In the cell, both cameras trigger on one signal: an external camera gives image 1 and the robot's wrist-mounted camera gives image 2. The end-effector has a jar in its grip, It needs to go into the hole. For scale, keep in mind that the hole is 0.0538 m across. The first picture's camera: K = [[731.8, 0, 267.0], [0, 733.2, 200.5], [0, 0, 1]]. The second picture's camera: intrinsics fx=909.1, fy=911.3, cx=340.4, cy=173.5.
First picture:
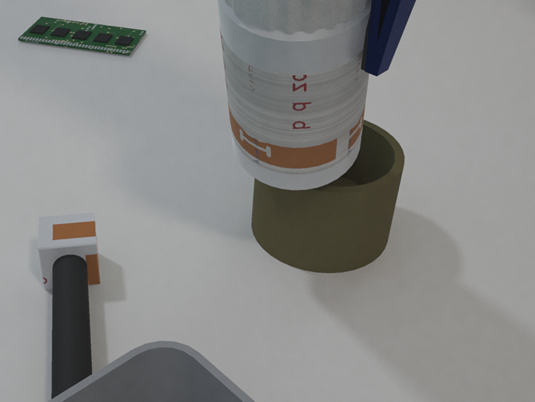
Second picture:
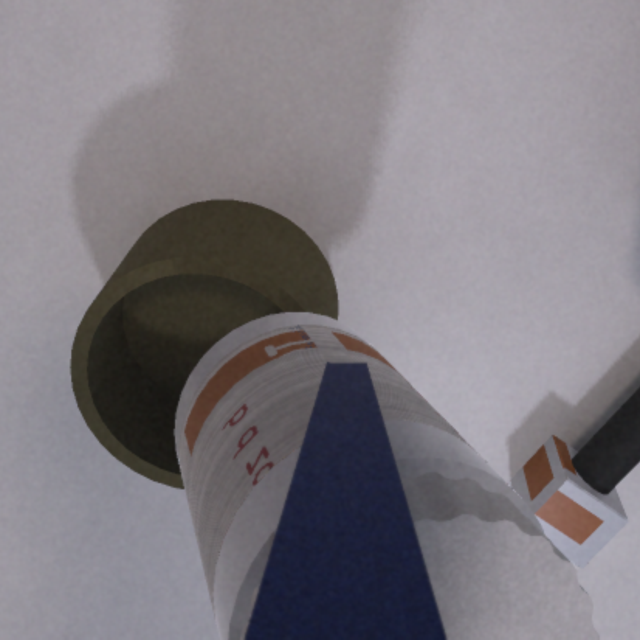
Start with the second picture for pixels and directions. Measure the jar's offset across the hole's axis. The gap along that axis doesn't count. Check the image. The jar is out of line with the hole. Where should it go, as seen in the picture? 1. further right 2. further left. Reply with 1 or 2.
2

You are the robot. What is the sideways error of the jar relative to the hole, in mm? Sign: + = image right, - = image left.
+21.4 mm

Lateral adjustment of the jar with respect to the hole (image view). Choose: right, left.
Left

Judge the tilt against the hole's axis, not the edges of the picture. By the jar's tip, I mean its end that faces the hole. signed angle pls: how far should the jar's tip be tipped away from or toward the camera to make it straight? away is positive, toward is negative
-14°

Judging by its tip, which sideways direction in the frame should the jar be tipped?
Right

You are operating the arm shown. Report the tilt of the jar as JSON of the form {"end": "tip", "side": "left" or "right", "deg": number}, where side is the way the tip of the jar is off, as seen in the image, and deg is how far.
{"end": "tip", "side": "left", "deg": 15}
